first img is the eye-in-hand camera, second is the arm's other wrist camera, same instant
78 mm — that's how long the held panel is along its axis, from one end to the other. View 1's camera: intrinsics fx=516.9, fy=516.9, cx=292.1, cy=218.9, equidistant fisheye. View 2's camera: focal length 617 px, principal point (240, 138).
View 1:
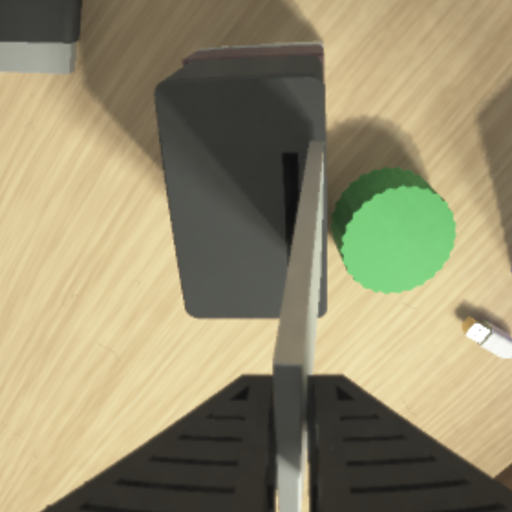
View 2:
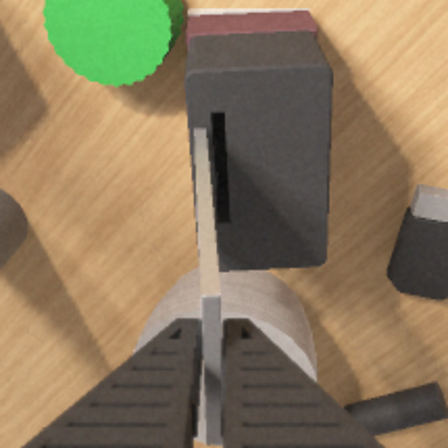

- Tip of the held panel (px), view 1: (315, 211)
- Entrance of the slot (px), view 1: (292, 222)
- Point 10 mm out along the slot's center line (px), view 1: (291, 239)
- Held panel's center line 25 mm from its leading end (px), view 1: (310, 262)
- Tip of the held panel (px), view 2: (201, 186)
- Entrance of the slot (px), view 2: (221, 170)
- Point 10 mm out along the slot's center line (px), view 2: (221, 186)
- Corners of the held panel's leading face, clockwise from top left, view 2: (194, 128), (205, 128), (208, 238), (198, 239)
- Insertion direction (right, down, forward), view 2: [-0.04, -0.44, 0.90]
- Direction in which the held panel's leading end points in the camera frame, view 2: [-0.09, -0.41, 0.91]
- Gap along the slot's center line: 2.0 mm
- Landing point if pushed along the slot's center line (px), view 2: (201, 182)
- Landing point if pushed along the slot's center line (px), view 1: (315, 207)
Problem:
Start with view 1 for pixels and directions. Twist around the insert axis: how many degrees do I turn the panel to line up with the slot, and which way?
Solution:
2°, counterclockwise
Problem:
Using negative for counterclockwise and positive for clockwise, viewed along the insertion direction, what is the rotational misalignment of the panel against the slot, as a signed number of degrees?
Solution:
+2°
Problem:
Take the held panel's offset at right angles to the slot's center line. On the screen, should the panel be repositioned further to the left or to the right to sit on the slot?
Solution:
It should be repositioned further to the left.
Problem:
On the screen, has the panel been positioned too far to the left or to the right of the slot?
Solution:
It has been positioned too far to the right.
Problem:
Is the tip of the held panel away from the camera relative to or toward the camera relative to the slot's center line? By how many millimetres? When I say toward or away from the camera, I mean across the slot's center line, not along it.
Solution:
4.5 mm toward
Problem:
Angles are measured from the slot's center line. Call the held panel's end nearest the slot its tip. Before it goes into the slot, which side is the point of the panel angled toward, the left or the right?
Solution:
It's angled toward the right.
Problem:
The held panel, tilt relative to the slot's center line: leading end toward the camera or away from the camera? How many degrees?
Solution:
2° toward
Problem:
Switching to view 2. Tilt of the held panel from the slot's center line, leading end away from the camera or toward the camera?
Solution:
Away
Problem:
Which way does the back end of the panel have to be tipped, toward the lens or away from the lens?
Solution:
Away from the lens
